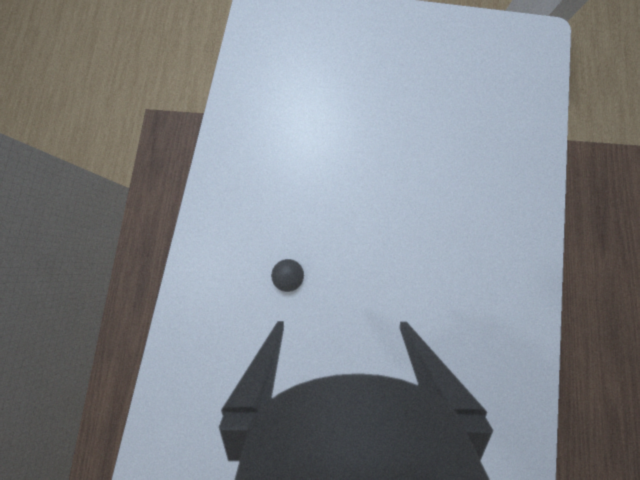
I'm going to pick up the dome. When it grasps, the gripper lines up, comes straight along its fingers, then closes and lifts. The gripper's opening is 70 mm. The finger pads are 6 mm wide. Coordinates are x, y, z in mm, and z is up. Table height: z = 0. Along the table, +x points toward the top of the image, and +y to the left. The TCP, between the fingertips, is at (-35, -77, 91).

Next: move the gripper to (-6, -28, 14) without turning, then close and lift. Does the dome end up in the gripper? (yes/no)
no

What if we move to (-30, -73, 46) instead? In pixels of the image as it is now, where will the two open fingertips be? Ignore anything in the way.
(288, 306) and (376, 306)

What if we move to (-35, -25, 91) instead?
(200, 324) and (314, 324)
